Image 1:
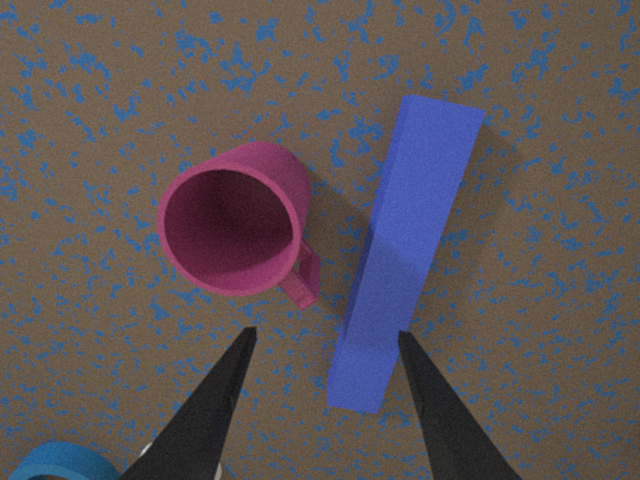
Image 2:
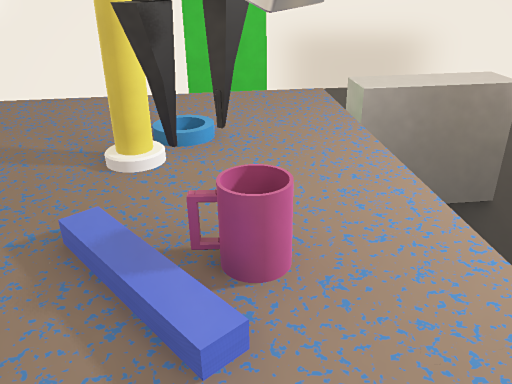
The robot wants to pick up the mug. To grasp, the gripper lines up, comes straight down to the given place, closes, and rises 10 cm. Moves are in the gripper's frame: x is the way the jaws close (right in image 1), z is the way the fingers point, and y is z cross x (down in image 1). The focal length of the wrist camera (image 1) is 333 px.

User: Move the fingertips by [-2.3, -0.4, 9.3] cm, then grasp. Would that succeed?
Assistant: Yes.
